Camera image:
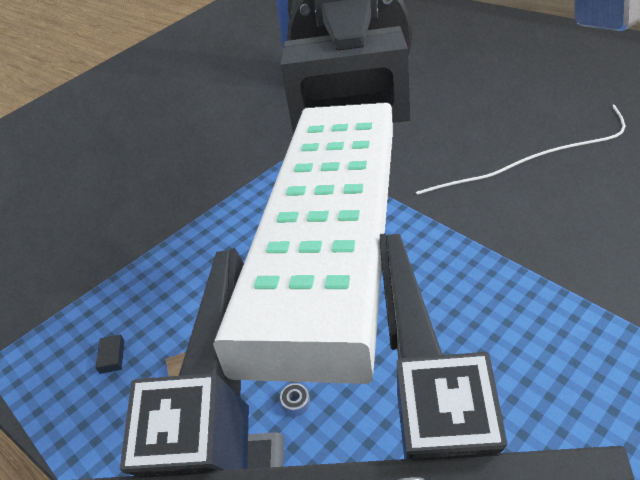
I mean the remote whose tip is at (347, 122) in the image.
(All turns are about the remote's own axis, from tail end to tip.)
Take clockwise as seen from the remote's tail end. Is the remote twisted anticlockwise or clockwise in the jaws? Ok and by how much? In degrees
0 degrees
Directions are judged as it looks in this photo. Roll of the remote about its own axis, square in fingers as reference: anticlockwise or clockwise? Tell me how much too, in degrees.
0 degrees
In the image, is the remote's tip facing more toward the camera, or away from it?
Away
